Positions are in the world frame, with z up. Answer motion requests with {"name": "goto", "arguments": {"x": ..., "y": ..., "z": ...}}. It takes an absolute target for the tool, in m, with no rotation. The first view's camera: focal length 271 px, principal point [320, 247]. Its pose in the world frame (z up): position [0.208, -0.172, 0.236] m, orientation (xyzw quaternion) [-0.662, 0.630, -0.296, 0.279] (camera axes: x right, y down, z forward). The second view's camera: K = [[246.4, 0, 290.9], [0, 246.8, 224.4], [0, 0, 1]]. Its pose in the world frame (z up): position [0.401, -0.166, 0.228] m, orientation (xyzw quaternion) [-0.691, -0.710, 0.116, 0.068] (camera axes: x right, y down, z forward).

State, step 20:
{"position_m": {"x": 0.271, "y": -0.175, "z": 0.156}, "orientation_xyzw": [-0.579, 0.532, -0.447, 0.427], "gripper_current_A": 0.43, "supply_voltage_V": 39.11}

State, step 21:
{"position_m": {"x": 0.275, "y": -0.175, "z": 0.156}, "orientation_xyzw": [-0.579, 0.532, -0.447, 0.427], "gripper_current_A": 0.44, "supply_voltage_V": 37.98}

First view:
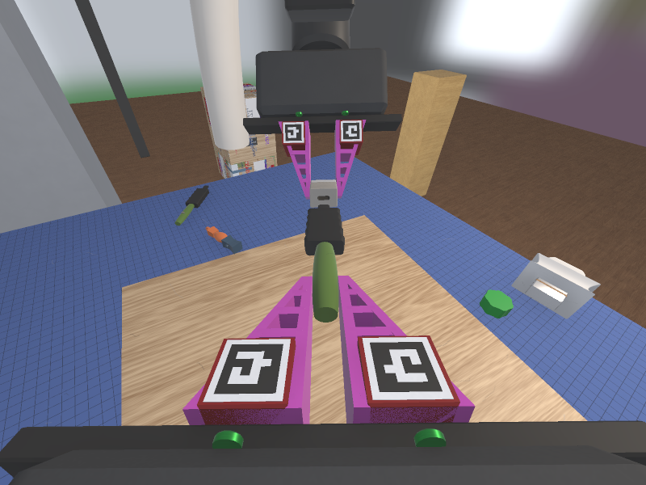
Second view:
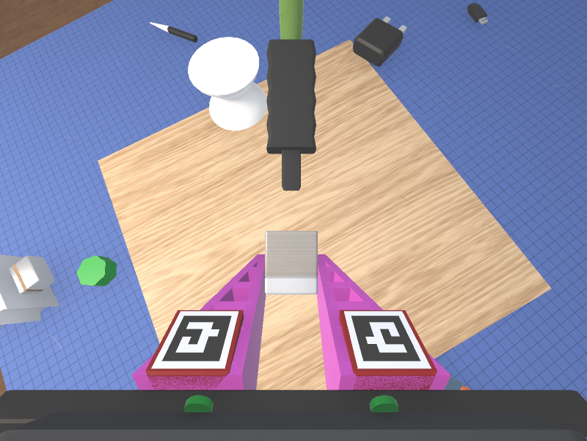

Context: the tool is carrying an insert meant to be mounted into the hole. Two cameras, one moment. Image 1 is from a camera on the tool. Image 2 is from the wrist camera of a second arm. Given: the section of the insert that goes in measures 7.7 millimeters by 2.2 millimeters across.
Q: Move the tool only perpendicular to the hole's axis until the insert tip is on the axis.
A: {"name": "goto", "arguments": {"x": 0.275, "y": -0.175, "z": 0.156}}

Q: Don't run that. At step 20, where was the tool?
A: {"x": 0.271, "y": -0.175, "z": 0.156}

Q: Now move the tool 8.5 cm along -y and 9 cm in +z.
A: {"name": "goto", "arguments": {"x": 0.275, "y": -0.260, "z": 0.246}}
